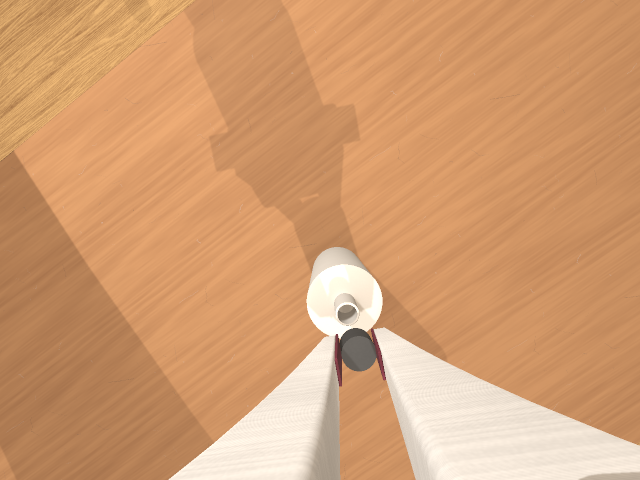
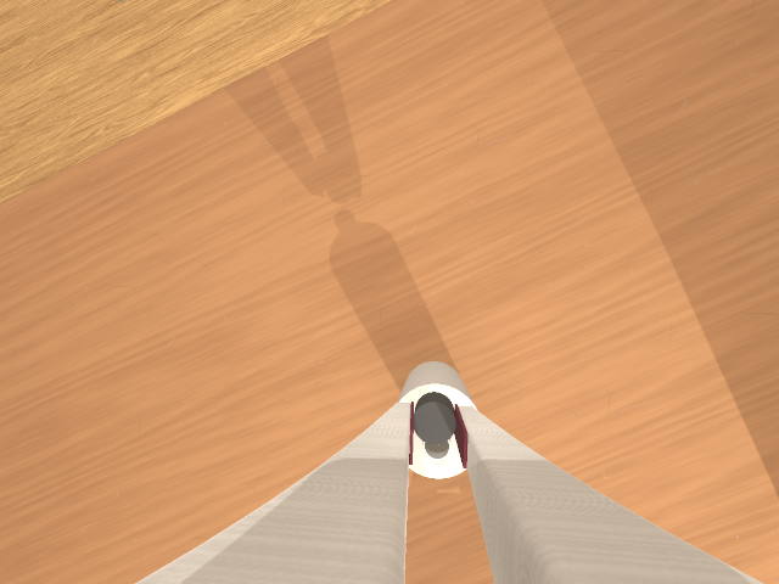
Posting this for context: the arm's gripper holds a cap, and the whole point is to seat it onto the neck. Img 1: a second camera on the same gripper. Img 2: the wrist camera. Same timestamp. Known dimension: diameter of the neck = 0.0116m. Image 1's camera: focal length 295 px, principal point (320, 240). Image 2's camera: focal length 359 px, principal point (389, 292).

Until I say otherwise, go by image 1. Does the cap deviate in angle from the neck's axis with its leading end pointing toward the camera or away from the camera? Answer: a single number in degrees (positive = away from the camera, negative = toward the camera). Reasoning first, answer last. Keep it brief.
If it were straight, the cap would be seen about 25° from end-on
It's seen about 20° from end-on
Its back end leans 25 - 20 = 5° toward the camera, so its leading end points away from the camera
Final answer: 5
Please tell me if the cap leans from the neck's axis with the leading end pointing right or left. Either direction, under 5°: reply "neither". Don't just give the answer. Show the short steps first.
Leading end at (355, 343)
10 mm back along its center line: (358, 351)
If it were straight, that would be at (358, 353)
The difference has a component of 0.7 px right
At about 2.28 px/mm, that's 0.7 / 2.28 = 0.3 mm
Its back end leans asin(0.3 / 10) = 2° that way, so its leading end points left
Final answer: neither
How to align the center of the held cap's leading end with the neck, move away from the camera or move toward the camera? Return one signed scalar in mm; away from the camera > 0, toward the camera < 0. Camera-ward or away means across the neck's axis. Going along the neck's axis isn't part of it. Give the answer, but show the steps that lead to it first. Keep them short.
Image 1: leading end at (355, 343), neck at (347, 314)
Image 2: leading end at (434, 411), neck at (436, 446)
Let g be the gap along the axis, d the offset away from image 1's camera, and s the offset to the right in image 1
s ≈ 0.5 mm
In image 1 it looks 14.0 mm out along the axis: 0.33 g + 0.94 d - 0.01 s = 14.0
In image 2 it looks -12.6 mm out along the axis: 0.32 g - 0.95 d - 0.02 s = -12.6
Solving: g = 2.4 mm, d = 14.1 mm
Final answer: -14.1
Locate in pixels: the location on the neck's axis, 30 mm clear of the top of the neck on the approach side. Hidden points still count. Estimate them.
(353, 341)
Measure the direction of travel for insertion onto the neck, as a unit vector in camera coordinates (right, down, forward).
[0.01, -0.08, 1.00]
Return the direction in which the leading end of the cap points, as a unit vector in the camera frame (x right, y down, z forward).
[0.00, 0.01, 1.00]
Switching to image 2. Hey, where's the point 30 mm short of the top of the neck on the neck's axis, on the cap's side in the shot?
(438, 480)
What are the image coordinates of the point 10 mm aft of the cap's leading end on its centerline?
(434, 420)
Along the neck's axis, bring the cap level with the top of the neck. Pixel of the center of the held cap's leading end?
(434, 409)
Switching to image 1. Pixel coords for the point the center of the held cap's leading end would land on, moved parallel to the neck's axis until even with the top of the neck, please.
(355, 341)
